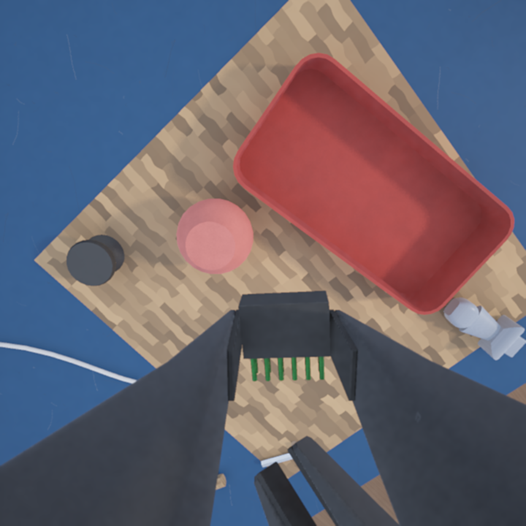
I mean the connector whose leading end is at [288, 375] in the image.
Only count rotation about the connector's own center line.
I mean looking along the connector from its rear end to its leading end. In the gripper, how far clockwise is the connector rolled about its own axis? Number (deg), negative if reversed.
3.8
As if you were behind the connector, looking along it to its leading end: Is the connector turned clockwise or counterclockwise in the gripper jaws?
Clockwise
